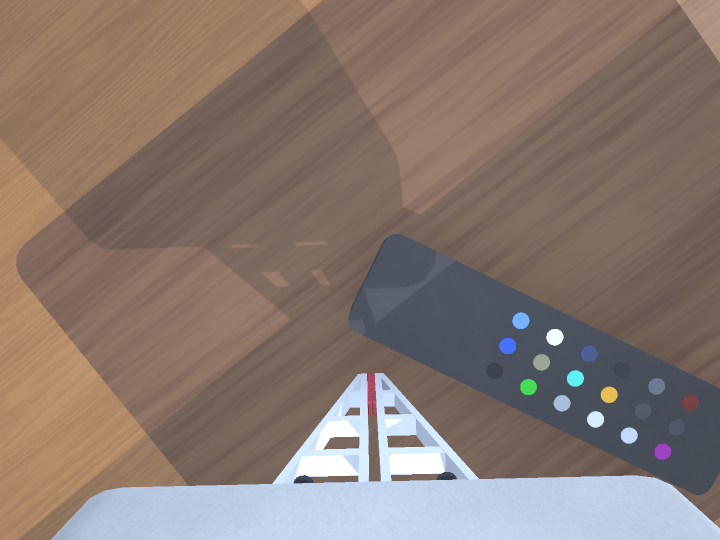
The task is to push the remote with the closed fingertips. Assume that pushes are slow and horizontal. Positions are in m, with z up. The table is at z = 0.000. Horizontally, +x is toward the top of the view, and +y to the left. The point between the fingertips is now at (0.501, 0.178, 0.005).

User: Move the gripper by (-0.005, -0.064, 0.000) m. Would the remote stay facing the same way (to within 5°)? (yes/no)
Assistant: yes

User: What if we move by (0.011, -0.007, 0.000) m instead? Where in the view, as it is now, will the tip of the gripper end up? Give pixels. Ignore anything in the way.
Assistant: (385, 355)

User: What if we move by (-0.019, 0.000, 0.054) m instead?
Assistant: (373, 506)
